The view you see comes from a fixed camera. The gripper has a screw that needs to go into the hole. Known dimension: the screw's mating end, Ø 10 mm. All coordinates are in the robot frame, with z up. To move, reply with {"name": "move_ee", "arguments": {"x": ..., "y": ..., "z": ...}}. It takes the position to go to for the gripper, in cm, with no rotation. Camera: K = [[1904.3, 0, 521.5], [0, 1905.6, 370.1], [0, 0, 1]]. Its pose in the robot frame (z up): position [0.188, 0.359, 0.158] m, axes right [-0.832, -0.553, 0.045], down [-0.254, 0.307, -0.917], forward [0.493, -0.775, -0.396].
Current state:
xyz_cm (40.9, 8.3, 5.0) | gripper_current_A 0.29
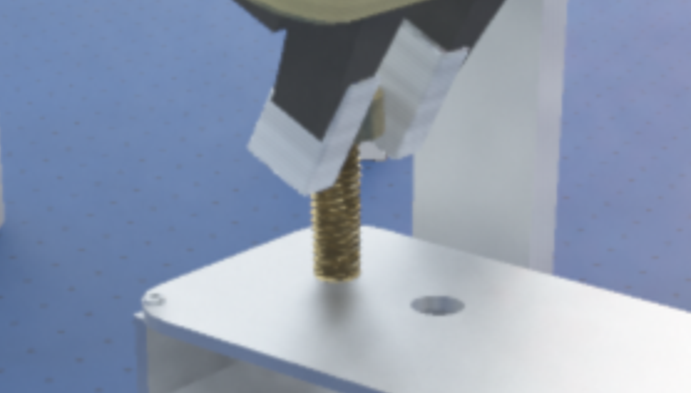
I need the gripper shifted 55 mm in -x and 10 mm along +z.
{"name": "move_ee", "arguments": {"x": 35.4, "y": 8.3, "z": 6.0}}
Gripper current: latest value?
0.29 A
